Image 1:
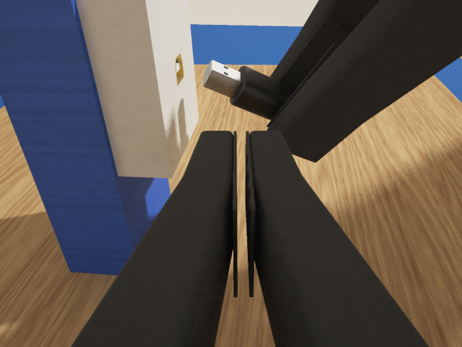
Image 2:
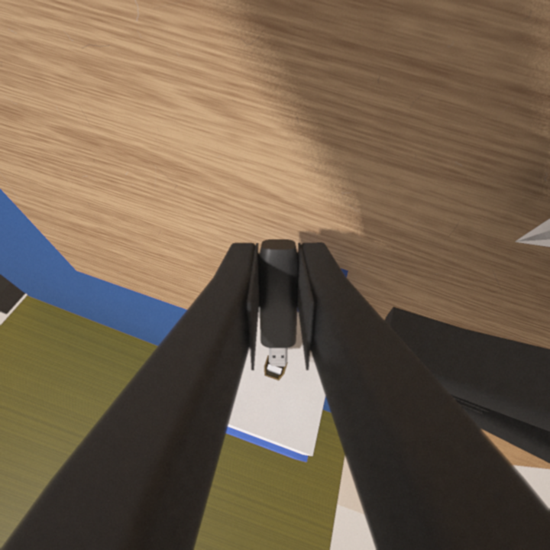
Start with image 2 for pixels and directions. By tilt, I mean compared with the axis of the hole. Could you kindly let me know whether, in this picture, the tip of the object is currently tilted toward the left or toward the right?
The tip is tilted toward the right.

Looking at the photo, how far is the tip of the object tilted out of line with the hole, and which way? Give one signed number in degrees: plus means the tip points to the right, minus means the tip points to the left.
6°

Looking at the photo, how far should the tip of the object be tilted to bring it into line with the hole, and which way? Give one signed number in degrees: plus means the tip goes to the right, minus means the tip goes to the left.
-6°

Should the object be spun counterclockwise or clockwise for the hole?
Clockwise

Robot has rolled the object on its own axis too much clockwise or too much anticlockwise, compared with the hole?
anticlockwise

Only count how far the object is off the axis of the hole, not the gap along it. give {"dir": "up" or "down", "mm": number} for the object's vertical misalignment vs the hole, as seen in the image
{"dir": "up", "mm": 1}

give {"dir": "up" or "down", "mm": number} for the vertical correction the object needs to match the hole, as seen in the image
{"dir": "down", "mm": 1}

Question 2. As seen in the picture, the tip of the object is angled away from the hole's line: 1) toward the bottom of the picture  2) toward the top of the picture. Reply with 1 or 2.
1

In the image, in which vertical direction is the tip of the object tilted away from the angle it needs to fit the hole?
Down
